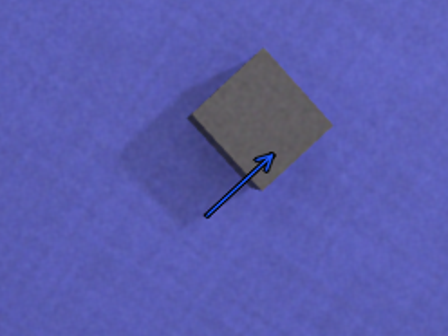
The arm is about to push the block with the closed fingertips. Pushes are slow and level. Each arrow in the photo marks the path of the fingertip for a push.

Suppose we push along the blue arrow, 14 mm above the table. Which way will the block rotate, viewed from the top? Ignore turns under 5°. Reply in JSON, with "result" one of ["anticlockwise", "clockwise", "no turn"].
{"result": "anticlockwise"}
